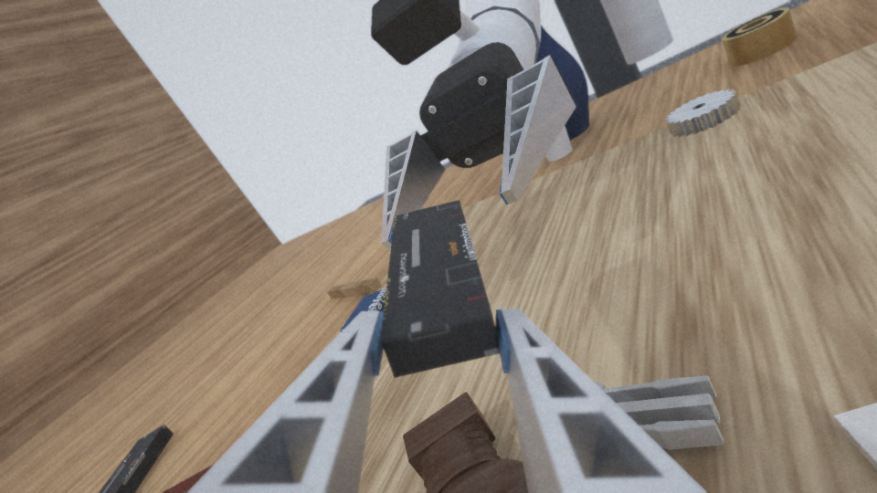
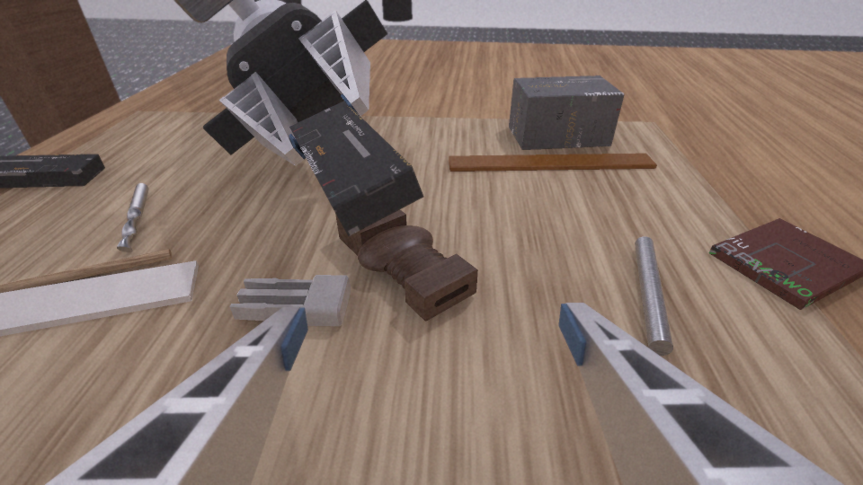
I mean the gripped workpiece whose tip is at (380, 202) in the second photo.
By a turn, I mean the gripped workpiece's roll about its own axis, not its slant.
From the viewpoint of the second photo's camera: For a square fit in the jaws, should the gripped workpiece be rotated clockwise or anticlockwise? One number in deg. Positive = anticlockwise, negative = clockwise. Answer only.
13
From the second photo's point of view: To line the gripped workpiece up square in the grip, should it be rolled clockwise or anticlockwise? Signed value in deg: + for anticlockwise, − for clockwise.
13
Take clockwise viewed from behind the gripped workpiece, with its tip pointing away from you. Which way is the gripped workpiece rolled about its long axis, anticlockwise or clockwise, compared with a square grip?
Anticlockwise
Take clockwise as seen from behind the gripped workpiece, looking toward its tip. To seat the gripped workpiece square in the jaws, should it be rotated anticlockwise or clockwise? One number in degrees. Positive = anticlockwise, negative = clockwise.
-13
